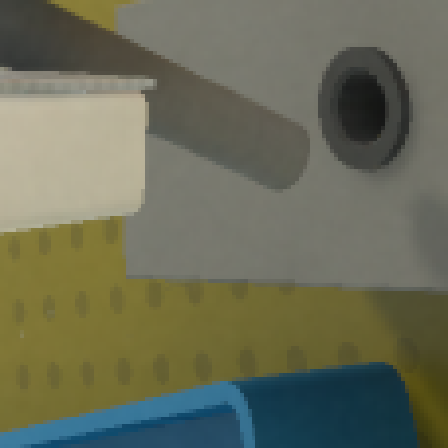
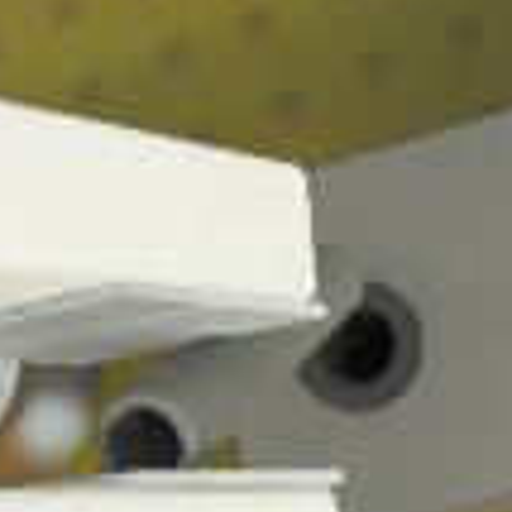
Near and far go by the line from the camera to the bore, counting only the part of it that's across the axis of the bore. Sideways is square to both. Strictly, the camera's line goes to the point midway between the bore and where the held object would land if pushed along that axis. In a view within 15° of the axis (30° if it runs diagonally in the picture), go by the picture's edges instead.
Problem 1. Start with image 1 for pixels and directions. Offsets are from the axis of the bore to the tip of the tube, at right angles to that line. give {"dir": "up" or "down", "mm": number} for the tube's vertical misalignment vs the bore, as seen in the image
{"dir": "down", "mm": 4.6}
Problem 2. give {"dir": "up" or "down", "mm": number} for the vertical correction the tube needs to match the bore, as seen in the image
{"dir": "up", "mm": 4.6}
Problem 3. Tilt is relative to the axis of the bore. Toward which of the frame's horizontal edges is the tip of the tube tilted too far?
Toward the bottom edge
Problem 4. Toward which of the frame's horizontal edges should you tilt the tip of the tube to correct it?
Toward the top edge
